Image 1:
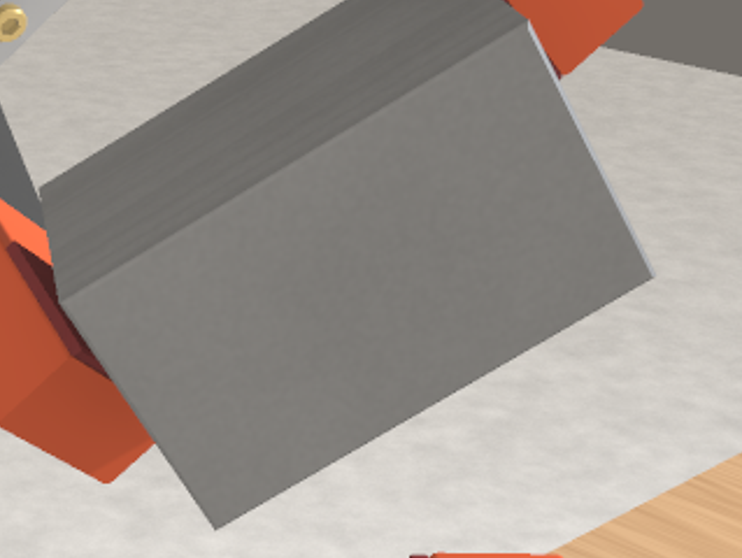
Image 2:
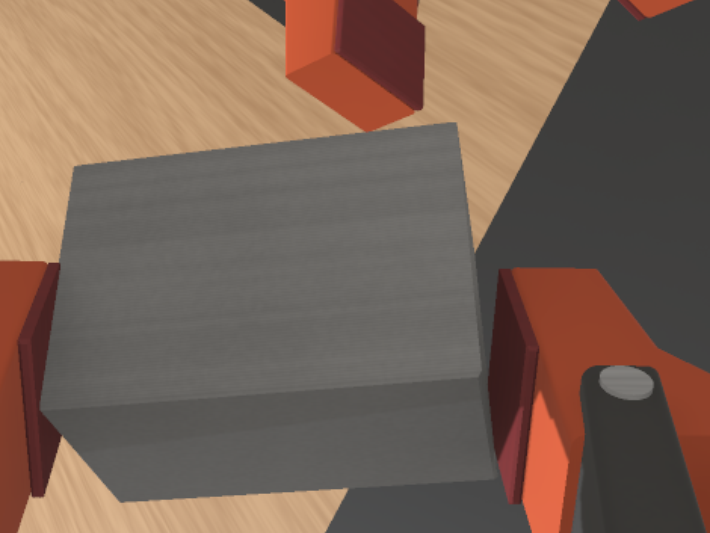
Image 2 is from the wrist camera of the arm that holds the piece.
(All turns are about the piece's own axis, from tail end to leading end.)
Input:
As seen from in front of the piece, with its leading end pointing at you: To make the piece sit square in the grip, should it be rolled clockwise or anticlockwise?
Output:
anticlockwise
